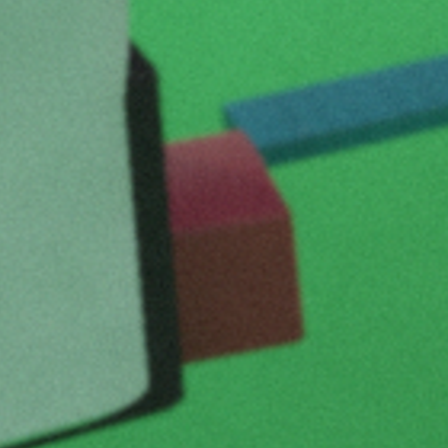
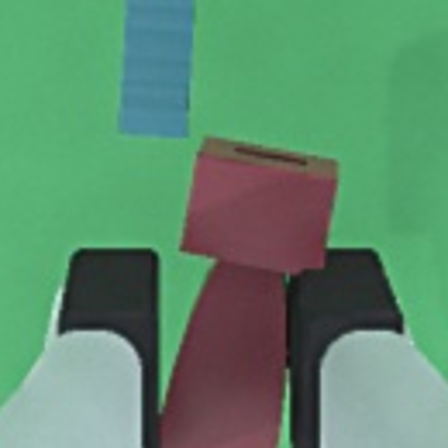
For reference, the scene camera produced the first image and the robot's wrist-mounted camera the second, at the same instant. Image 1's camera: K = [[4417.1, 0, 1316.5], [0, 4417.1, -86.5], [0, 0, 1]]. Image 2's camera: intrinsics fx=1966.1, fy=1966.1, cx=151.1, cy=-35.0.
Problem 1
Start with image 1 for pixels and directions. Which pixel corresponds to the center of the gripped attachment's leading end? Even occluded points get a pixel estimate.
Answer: (275, 233)
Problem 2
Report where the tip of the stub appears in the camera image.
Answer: (238, 137)
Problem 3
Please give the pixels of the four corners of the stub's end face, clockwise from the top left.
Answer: (220, 102), (255, 147), (257, 172), (222, 127)
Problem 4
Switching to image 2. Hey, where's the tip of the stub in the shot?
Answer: (152, 134)
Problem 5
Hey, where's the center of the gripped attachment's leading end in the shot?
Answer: (270, 156)
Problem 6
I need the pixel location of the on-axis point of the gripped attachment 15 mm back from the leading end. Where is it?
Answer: (238, 327)
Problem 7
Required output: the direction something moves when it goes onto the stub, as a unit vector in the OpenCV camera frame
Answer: [0.06, -0.99, -0.12]
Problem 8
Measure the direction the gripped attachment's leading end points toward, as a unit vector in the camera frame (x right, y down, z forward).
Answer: [0.17, -0.98, -0.13]
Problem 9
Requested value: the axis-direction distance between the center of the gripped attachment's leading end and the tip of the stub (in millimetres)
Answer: 1.4
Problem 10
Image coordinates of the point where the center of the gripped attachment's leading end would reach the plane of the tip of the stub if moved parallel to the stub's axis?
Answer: (271, 140)
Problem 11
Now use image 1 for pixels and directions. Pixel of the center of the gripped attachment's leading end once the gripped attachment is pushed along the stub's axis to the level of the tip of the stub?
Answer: (300, 227)
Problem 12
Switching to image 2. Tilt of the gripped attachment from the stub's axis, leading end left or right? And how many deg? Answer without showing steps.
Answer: 6 degrees right
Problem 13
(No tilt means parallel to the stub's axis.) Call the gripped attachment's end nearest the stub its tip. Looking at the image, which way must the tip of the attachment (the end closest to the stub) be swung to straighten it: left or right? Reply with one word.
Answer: left
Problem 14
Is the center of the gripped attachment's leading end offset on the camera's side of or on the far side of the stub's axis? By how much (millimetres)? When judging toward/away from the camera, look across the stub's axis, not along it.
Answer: 0.8 mm to the far side
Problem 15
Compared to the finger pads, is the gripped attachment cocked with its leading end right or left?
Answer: Right
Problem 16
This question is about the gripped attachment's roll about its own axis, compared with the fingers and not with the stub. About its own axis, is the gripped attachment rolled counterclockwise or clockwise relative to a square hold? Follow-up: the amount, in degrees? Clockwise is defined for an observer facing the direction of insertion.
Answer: 6 degrees counterclockwise
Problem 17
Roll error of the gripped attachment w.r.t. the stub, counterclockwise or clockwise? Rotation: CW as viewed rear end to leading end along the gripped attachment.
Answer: Counterclockwise
